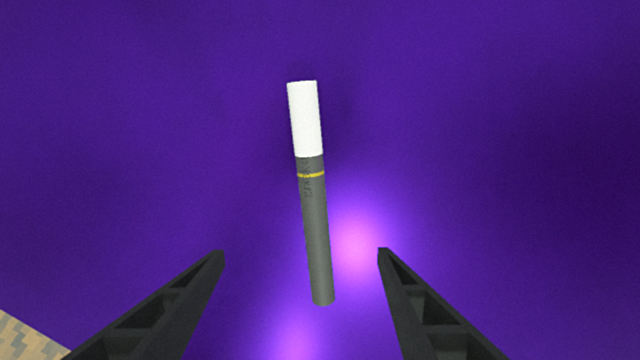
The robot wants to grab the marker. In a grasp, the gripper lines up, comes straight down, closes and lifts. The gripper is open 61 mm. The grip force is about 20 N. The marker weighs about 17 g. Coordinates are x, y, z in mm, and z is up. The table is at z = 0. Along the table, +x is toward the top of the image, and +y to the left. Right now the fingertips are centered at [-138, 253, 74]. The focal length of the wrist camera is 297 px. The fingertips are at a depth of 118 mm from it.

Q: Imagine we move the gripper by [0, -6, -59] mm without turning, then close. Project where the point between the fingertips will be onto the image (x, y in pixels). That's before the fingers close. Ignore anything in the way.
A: [317, 203]

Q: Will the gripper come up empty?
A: Yes
